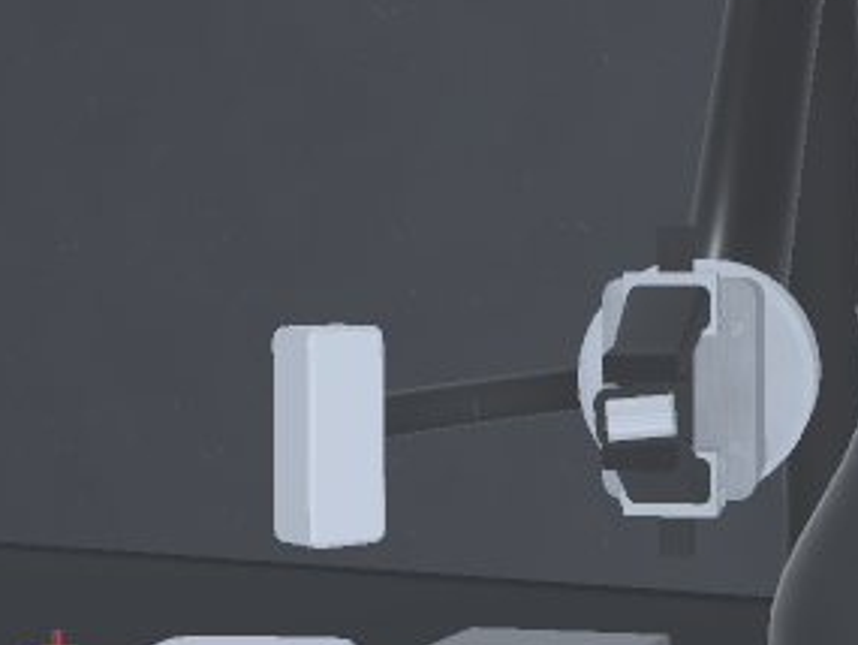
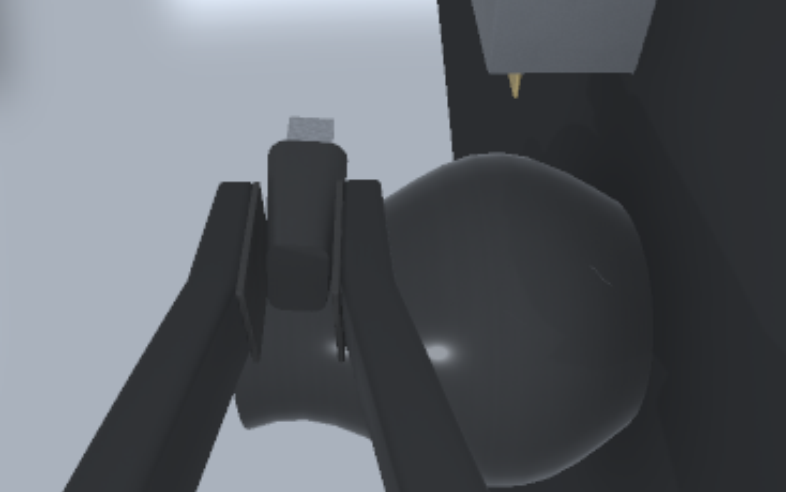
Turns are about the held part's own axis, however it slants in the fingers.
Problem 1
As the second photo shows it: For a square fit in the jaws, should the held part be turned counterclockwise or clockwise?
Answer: Counterclockwise
